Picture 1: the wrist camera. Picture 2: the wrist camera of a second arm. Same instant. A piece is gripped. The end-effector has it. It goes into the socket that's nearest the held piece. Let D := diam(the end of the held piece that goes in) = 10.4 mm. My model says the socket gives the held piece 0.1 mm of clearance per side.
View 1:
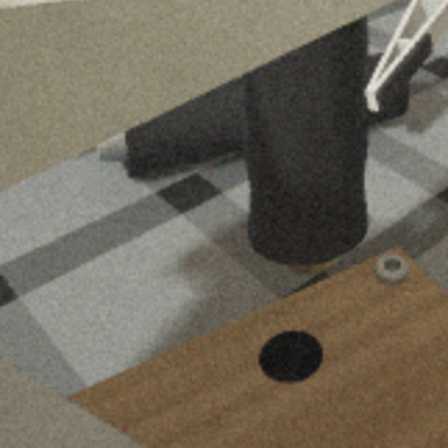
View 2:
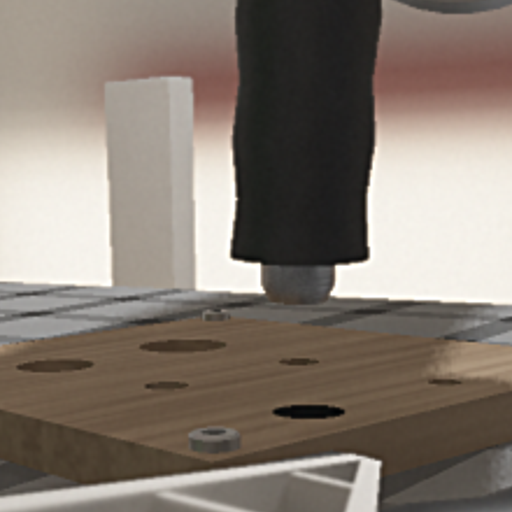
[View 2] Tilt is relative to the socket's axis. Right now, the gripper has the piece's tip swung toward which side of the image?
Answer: Left

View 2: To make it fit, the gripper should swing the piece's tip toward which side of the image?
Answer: Right

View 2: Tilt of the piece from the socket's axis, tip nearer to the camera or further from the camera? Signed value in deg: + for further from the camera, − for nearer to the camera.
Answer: +2

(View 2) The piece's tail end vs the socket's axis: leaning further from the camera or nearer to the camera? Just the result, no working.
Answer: nearer

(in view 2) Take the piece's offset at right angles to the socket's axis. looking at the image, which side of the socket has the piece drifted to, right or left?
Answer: left

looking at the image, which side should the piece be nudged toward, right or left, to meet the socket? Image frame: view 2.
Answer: right

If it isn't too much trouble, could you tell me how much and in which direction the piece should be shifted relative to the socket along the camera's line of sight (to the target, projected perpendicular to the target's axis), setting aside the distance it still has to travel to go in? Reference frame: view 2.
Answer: 4.4 mm away from the camera

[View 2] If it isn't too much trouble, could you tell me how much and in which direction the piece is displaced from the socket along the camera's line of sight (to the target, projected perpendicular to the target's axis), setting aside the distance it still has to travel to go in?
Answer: 4.4 mm toward the camera
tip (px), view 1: [309, 257]
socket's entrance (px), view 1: [291, 355]
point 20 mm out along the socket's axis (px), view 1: [291, 258]
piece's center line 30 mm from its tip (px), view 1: [305, 91]
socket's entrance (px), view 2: [308, 411]
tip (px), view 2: [297, 300]
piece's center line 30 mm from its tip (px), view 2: [305, 78]
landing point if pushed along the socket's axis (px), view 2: [297, 417]
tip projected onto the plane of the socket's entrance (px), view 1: [308, 337]

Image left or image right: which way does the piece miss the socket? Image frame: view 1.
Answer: Image right
